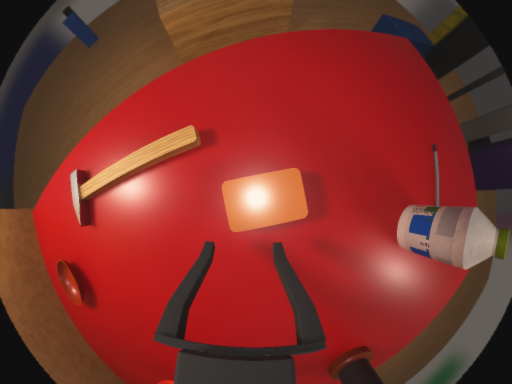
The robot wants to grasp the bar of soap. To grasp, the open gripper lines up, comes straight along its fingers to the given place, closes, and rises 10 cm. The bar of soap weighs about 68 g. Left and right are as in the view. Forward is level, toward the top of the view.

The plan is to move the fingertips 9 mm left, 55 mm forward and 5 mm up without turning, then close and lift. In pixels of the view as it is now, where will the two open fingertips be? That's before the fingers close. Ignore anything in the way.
(202, 183) and (263, 183)

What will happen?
The fingers miss it, and close on air.
